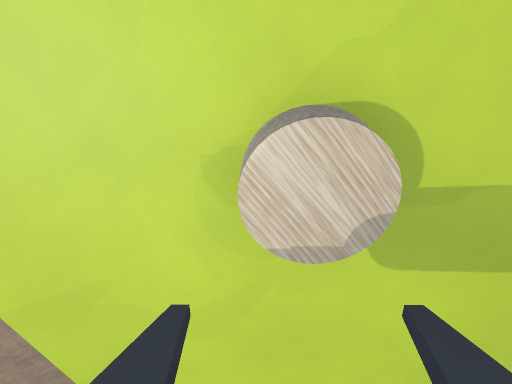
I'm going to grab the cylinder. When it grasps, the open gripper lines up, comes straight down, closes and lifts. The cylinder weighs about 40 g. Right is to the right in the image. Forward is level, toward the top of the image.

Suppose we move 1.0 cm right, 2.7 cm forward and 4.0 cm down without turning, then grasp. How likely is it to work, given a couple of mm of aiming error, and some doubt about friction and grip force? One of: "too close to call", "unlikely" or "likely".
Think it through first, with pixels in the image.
Open fingertips: [226, 189] and [402, 187]
Their height above the table: 1.0 cm
Way in: clear.
The fingers overlap it by 1.2 cm from their tips.
Width at the pads: 6.1 cm
Once gripped, the pads press on it head-on.
Weight: about 40 g
Center of mass: [314, 186], 0.2 cm horizontally from the middle of where it's gripped
The pads can hold that.
Answer: likely

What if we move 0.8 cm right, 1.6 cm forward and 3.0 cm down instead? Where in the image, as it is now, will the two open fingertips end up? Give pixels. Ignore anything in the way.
[220, 226] and [402, 225]

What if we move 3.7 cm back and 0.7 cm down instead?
[200, 363] and [379, 364]

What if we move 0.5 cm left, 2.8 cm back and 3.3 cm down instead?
[198, 301] and [354, 301]
